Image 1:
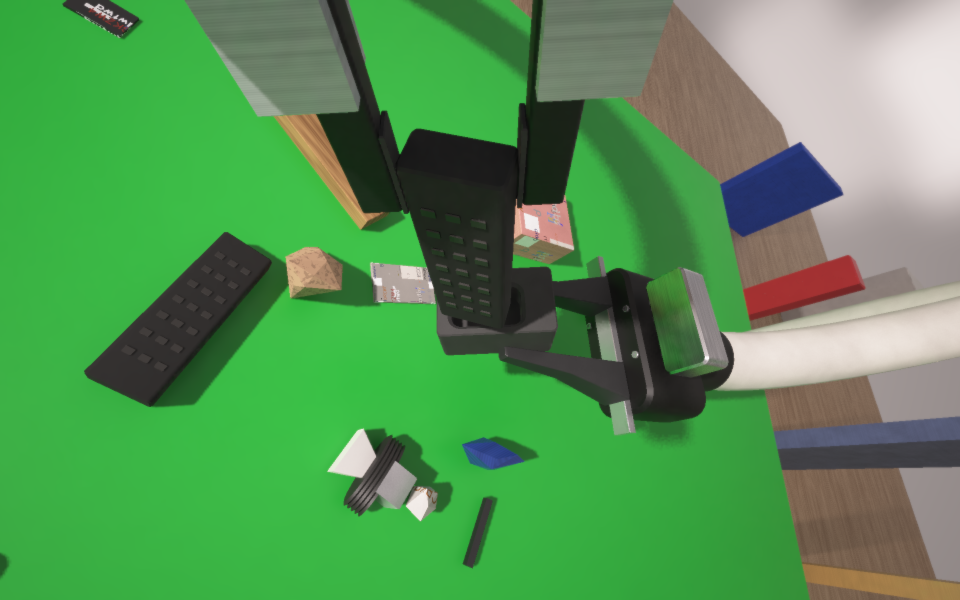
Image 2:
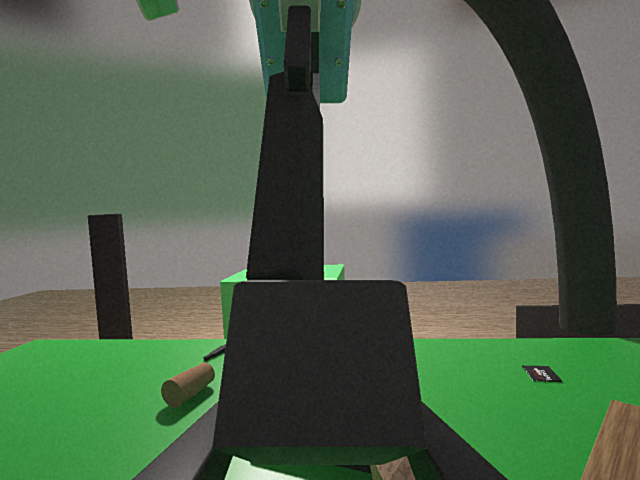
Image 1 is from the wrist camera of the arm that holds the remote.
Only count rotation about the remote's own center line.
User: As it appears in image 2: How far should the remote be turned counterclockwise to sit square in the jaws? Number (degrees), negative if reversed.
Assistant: -18
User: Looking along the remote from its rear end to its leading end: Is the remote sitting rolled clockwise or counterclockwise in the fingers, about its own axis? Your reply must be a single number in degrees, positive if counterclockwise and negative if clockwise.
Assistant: -18
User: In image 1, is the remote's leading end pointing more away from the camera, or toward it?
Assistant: Away
